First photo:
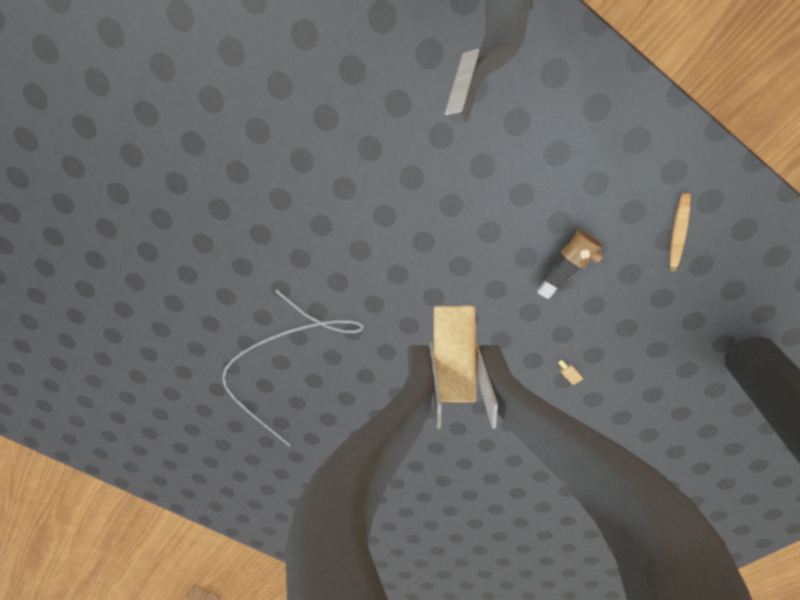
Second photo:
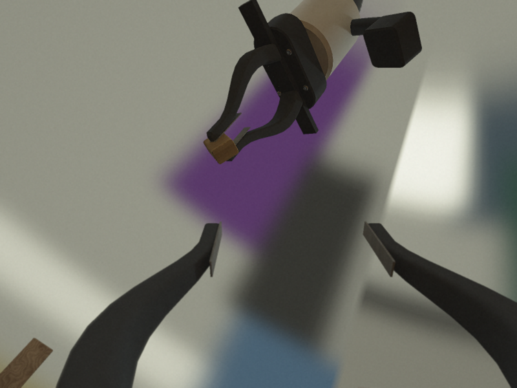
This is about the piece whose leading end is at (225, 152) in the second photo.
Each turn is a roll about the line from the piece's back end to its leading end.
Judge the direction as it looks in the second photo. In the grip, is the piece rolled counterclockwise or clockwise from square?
Clockwise
